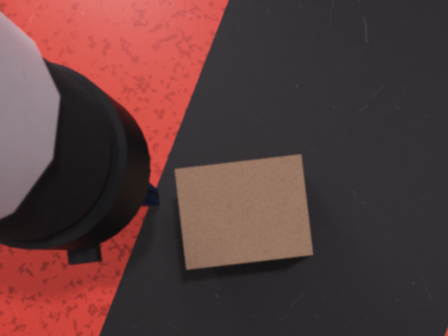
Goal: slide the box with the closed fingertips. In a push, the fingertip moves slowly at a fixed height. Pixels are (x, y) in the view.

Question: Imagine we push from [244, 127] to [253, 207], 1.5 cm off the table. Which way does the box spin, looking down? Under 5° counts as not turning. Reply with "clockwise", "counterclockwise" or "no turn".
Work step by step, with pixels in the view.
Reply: In the view, it goes mostly down.
The center of mass is at [251, 216].
The push's line passes through the center of mass.
Pushing down, through the center of mass, slides it with almost no turn.
Answer: no turn
